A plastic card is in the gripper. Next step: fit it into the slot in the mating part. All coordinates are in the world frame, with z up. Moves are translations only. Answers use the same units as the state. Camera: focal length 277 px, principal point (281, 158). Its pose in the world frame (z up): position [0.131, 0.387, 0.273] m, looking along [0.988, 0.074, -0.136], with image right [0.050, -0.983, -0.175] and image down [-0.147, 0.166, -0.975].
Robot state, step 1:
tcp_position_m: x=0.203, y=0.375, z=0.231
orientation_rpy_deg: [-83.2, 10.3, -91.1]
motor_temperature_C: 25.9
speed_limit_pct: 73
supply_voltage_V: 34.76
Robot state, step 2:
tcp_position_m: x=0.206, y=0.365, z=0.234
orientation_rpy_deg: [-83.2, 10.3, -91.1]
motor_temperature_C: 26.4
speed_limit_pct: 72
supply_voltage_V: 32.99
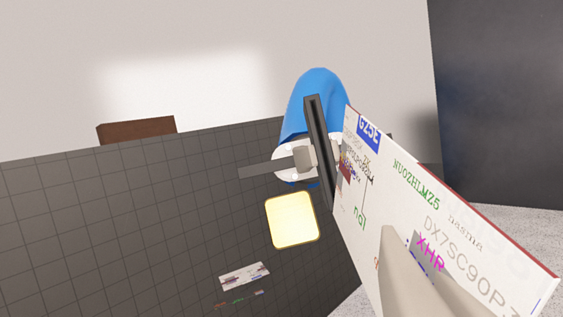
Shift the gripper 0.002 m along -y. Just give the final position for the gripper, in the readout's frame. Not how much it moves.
x=0.206, y=0.363, z=0.234

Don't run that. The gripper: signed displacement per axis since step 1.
x=0.003, y=-0.010, z=0.003

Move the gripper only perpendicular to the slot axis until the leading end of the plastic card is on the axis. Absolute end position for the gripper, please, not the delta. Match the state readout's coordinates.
x=0.207, y=0.369, z=0.241
